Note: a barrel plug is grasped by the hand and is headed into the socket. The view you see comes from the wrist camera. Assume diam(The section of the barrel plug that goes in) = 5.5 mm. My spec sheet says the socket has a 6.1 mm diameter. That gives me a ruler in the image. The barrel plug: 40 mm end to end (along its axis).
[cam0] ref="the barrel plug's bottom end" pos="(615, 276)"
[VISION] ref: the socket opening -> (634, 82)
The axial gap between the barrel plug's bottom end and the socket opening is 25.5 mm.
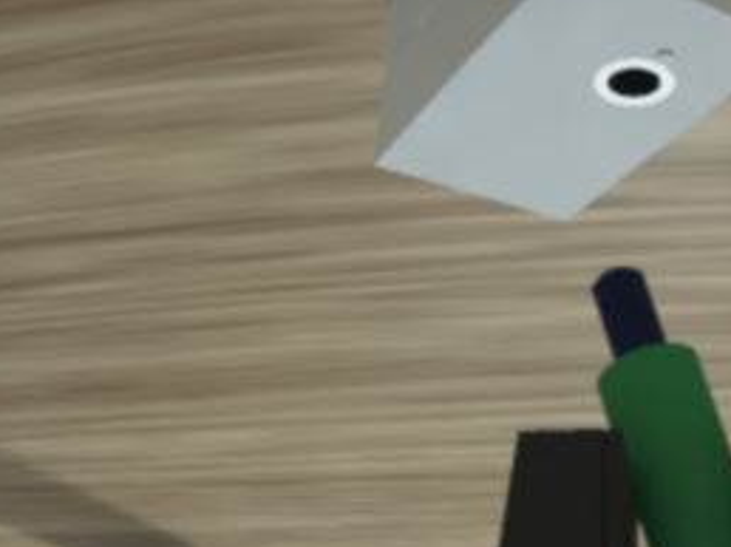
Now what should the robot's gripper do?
Swing the barrel plug's rear end 16 degrees left and 4 degrees farther from the camera, pivoting on its leading end. Shift the barrel plug 2.0 mm right and 2.5 mm farther from the camera. Then push it straight in.
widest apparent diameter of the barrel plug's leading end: 38 px
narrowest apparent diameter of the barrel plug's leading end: 19 px
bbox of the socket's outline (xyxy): [606, 66, 662, 98]
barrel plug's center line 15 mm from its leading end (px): (659, 407)
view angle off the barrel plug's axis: 60 degrees
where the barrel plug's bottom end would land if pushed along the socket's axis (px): (615, 69)
